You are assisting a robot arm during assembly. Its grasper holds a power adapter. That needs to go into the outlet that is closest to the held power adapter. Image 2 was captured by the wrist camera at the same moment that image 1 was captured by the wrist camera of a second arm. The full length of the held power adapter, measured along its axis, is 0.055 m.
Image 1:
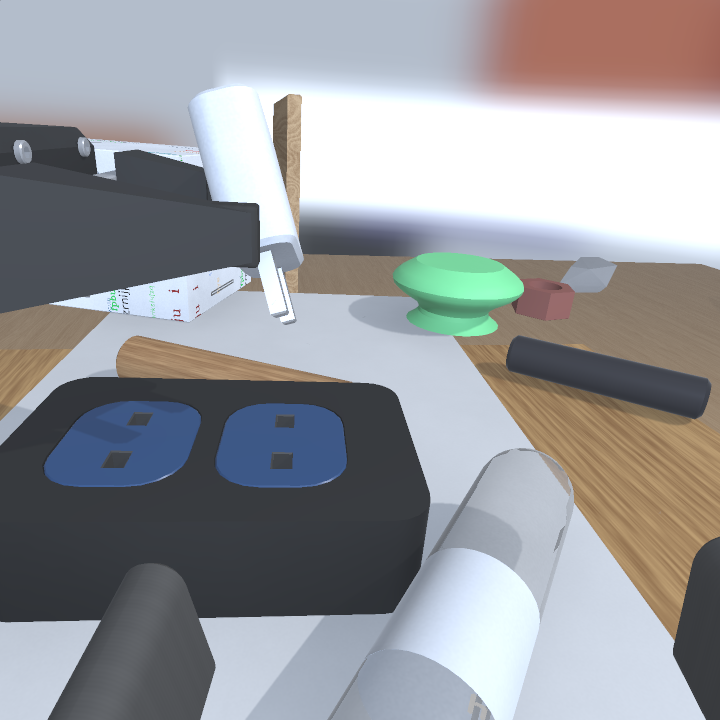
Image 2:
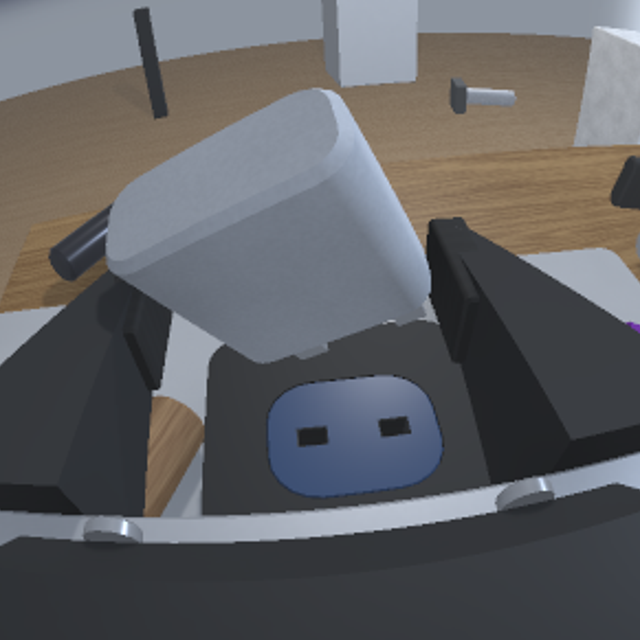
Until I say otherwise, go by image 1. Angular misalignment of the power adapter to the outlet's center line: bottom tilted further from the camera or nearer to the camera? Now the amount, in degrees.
26° nearer
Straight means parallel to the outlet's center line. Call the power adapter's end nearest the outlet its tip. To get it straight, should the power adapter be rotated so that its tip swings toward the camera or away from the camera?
Away from the camera
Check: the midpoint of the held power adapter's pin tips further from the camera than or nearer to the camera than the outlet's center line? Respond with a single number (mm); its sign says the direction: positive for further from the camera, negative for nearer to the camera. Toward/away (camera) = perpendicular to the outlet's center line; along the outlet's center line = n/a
-1
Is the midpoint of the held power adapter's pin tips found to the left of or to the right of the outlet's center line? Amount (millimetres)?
0 mm
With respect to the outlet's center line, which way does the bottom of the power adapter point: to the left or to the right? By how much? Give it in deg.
15° right
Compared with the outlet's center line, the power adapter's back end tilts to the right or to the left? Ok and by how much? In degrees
15° left
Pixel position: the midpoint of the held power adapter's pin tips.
(285, 319)
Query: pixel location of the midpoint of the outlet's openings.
(283, 439)
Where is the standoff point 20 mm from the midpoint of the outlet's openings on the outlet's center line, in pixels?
(284, 378)
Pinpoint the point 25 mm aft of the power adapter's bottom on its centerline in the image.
(261, 229)
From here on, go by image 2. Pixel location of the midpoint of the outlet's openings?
(353, 431)
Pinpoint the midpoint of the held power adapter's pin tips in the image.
(361, 331)
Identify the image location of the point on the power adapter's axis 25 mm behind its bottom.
(309, 278)
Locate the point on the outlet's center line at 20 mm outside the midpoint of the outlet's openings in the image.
(355, 385)
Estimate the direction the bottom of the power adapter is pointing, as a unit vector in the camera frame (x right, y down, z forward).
[0.46, 0.42, 0.78]
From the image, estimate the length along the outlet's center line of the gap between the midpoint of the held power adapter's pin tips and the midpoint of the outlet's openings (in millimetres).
38
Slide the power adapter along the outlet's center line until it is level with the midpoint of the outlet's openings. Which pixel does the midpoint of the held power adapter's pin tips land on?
(358, 430)
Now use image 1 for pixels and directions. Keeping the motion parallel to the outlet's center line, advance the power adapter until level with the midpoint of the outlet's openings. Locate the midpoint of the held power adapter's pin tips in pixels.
(283, 441)
